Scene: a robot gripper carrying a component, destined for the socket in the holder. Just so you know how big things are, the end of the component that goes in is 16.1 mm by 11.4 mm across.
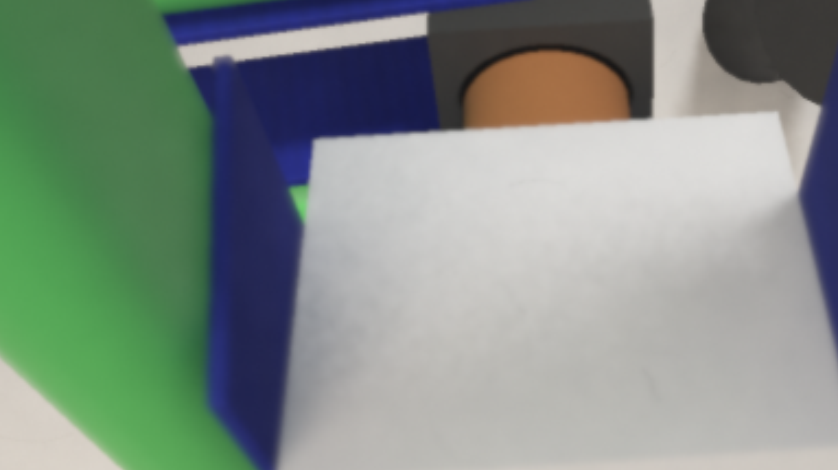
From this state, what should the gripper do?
It's lined up and straight, so push it straight in.
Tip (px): (545, 99)
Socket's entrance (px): (545, 100)
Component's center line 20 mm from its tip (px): (554, 233)
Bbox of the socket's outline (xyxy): [459, 46, 630, 151]
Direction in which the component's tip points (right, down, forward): [-0.07, -0.77, 0.63]
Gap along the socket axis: 0 mm
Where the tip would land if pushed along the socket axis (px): (545, 98)
